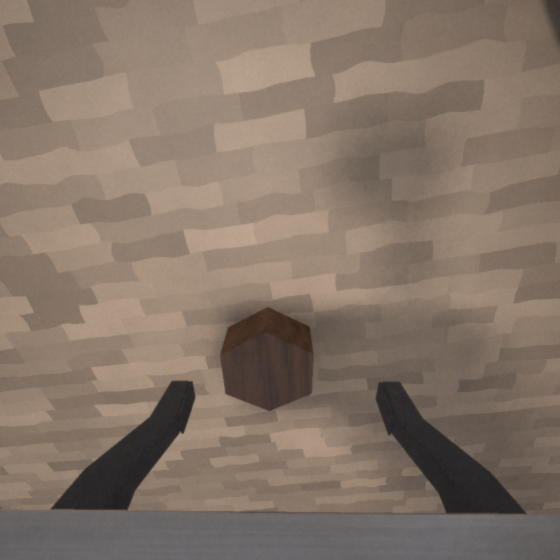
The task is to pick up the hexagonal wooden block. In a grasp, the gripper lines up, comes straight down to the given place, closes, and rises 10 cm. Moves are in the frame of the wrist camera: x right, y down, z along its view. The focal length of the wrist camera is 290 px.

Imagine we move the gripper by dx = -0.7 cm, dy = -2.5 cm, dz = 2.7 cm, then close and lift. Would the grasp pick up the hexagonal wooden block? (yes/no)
no

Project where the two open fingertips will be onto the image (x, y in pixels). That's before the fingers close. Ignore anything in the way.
[195, 316] and [343, 317]
